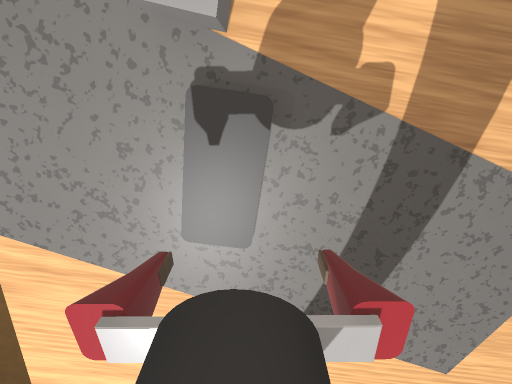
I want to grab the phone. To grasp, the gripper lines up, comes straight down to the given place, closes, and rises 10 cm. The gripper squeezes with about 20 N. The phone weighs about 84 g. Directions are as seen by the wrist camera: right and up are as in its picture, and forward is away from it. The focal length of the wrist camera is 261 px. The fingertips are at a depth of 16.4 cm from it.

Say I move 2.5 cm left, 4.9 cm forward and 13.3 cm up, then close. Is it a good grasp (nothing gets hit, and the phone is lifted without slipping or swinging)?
No.

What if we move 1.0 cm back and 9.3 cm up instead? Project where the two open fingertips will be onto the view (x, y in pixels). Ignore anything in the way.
(167, 105) and (321, 102)

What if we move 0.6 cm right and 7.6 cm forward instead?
(205, 236) and (304, 235)
